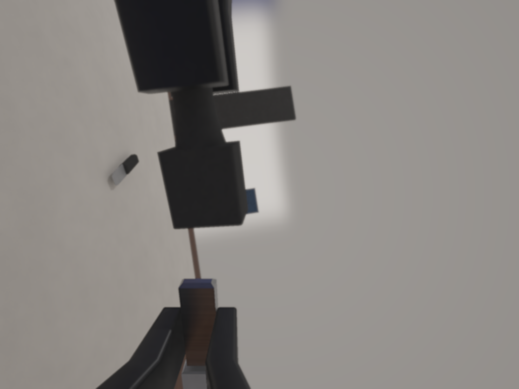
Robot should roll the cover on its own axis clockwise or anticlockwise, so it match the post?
anticlockwise

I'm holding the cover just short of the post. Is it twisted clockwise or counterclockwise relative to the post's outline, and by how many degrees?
Clockwise, 5 degrees.

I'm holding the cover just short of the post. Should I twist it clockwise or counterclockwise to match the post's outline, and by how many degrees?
Counterclockwise, 5 degrees.

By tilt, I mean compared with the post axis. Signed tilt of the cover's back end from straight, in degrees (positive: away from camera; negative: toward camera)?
+2°

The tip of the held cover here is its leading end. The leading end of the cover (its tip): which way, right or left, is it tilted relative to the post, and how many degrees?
Right, 5°

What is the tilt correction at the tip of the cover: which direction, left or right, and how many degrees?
Left, 5°

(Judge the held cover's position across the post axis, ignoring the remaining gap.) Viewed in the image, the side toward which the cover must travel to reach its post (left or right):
Left

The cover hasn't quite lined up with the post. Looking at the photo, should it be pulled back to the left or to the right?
It should be pulled back to the left.

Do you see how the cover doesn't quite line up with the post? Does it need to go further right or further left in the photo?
It needs to go further left.
